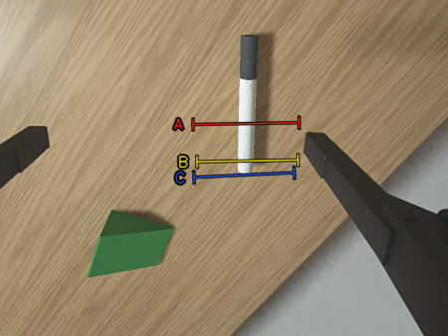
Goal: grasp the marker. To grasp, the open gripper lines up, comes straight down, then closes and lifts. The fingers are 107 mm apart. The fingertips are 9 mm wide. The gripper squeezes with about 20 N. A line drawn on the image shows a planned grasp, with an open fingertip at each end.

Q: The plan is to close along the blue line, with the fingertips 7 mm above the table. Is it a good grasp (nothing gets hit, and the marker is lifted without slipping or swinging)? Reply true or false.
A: false
